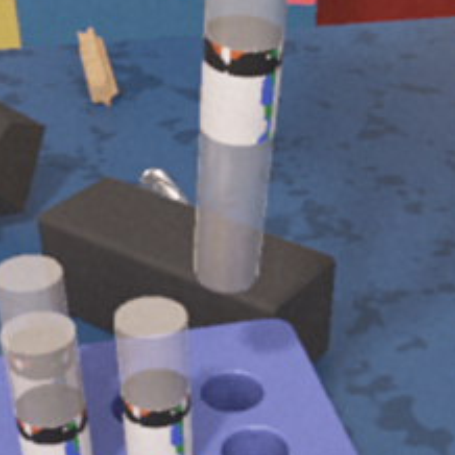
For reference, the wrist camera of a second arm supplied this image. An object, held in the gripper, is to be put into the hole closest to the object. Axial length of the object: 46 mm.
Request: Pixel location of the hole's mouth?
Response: [232, 390]
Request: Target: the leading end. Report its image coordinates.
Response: [225, 274]
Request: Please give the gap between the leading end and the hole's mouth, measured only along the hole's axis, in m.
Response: 0.0217 m
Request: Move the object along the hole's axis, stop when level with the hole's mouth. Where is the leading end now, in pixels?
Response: [226, 394]
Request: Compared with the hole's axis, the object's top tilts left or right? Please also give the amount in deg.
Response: right, 4°
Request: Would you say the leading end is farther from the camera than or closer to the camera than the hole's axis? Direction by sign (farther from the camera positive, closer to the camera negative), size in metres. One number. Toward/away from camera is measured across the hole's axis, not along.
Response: -0.0009
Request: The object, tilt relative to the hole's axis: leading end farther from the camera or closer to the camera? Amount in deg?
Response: farther, 6°
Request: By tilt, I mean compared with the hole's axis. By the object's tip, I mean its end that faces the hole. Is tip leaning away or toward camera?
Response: away
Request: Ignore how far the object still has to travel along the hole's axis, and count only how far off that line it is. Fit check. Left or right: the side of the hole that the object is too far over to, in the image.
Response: Left
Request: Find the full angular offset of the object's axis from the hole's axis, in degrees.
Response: 7°
